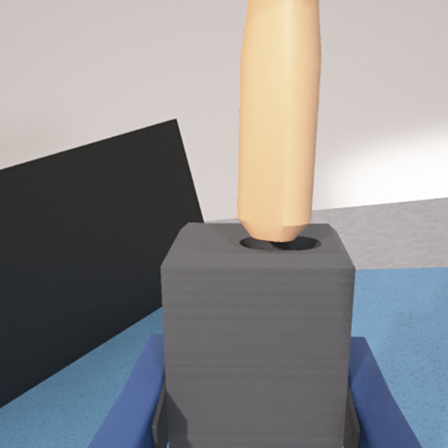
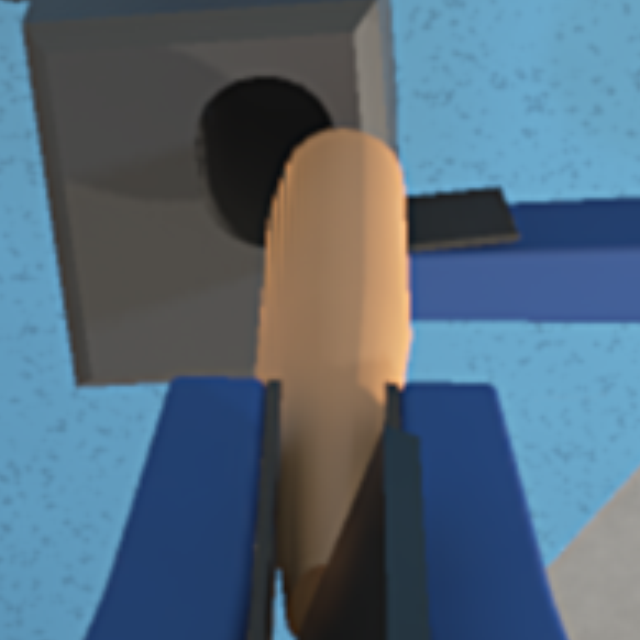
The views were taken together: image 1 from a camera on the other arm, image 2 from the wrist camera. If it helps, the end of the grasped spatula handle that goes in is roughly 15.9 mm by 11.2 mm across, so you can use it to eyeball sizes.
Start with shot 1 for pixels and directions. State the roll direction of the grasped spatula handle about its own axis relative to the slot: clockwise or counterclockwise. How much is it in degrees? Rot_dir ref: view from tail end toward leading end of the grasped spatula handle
23° clockwise
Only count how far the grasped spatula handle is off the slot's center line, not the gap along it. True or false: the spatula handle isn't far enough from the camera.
True
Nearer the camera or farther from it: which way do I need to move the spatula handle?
Farther from it.
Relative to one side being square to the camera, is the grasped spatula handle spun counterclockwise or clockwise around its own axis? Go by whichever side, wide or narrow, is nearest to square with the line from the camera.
Clockwise
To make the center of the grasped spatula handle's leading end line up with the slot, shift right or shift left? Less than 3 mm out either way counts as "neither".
neither
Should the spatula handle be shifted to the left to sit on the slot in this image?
No
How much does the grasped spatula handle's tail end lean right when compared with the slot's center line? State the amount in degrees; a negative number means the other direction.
1
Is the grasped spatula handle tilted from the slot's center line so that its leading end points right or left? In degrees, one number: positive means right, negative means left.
-1
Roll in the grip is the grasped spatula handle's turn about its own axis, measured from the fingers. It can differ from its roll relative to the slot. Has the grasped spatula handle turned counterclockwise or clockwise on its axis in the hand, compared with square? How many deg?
18° clockwise
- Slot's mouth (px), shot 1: [280, 242]
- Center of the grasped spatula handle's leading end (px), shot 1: [272, 236]
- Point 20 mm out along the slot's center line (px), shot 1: [282, 151]
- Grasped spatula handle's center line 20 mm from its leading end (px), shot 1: [277, 140]
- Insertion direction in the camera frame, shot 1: [0.00, 0.94, 0.35]
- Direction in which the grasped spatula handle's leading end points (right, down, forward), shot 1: [-0.02, 0.93, 0.36]
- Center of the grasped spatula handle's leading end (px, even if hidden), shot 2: [335, 188]
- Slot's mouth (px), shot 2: [267, 163]
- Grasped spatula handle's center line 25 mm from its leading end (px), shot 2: [333, 304]
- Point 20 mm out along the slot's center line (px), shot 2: [258, 254]
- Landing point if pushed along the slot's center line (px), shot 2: [336, 176]
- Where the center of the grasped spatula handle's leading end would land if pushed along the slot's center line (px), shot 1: [272, 250]
